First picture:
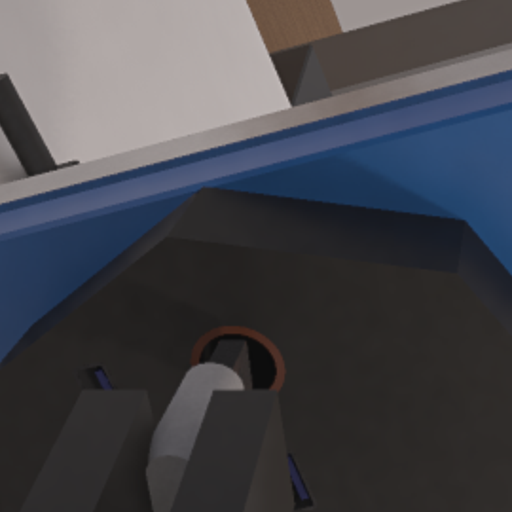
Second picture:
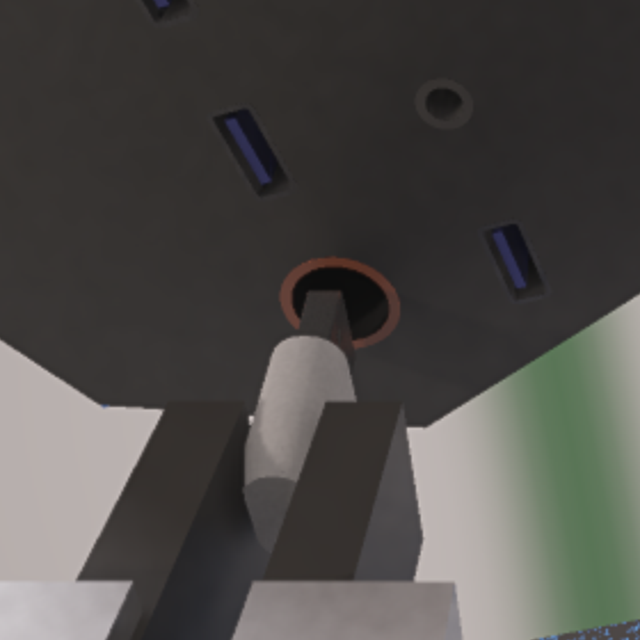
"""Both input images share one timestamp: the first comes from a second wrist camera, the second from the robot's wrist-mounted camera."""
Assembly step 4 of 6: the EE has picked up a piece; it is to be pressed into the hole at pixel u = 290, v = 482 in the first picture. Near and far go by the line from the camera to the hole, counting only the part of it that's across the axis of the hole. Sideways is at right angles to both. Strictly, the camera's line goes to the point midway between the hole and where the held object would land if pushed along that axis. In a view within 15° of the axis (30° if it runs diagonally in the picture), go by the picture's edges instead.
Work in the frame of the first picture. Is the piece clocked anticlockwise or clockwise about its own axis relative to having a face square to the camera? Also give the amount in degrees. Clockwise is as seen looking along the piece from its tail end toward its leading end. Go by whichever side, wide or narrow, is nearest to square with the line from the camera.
Anticlockwise, 28 degrees
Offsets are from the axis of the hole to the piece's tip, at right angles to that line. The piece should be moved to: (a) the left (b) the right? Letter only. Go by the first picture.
b
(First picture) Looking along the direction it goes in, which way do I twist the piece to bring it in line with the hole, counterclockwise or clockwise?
Twist it 15° counterclockwise.
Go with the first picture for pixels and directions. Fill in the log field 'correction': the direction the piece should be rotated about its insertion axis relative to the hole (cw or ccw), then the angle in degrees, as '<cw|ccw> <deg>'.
ccw 15
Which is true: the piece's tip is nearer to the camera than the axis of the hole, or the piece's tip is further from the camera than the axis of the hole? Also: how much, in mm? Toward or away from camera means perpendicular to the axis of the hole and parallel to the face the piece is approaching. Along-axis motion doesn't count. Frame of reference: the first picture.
Nearer, 21.1 mm
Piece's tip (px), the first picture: (237, 370)
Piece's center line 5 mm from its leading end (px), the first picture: (229, 386)
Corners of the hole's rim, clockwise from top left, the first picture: (265, 457), (290, 452), (314, 505), (290, 510)
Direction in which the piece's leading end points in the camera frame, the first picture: [0.03, -0.49, 0.87]
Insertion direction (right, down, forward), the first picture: [0.03, -0.49, 0.87]
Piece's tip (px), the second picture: (332, 324)
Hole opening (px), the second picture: (253, 153)
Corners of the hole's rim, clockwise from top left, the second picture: (211, 117), (247, 107), (294, 188), (258, 197)
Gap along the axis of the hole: 3.0 mm
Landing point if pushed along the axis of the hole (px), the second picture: (336, 310)
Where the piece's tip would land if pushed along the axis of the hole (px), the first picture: (241, 361)
